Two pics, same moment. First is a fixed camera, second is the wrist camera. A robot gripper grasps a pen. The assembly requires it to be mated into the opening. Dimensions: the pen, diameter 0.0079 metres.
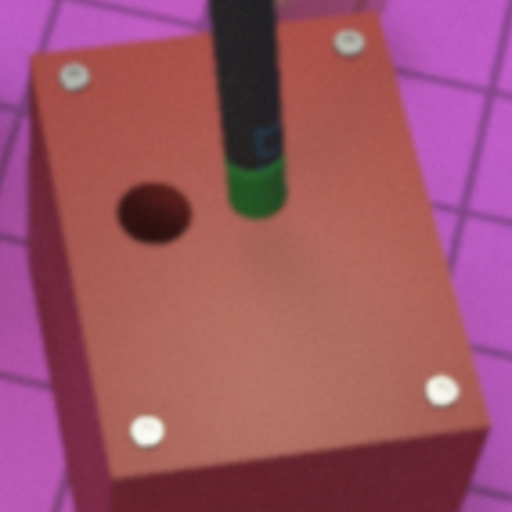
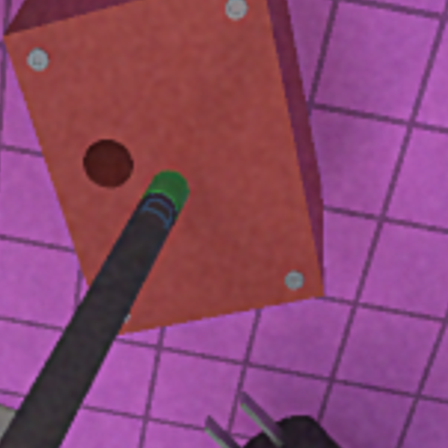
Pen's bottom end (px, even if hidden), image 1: (258, 199)
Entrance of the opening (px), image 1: (154, 213)
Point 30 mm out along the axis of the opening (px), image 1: (166, 79)
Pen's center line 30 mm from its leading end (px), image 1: (246, 56)
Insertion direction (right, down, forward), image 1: [-0.02, 0.43, 0.90]
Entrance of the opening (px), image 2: (108, 164)
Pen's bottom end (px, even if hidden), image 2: (170, 187)
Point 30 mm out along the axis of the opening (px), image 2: (87, 231)
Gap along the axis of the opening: 7.3 mm
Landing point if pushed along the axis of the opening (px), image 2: (174, 171)
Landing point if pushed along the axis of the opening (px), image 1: (253, 230)
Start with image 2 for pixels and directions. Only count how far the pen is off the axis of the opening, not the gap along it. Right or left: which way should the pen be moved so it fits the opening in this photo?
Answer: left
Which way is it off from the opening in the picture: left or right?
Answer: Right
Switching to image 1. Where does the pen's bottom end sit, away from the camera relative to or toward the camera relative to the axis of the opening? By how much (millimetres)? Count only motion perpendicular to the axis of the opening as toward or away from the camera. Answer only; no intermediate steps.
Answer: Toward, 0.8 mm
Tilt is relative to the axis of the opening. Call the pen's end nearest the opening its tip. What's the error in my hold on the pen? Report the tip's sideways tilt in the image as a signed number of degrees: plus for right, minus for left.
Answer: 8°
